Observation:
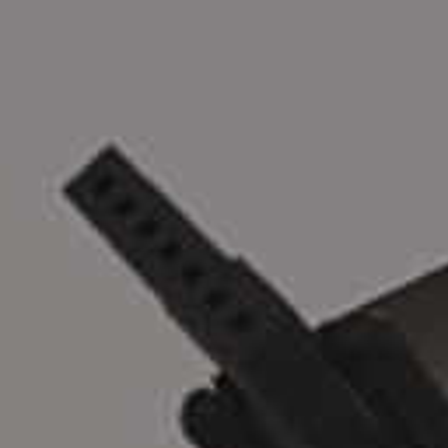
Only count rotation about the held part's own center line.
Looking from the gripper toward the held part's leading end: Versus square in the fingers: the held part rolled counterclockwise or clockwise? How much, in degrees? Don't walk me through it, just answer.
20.9° clockwise
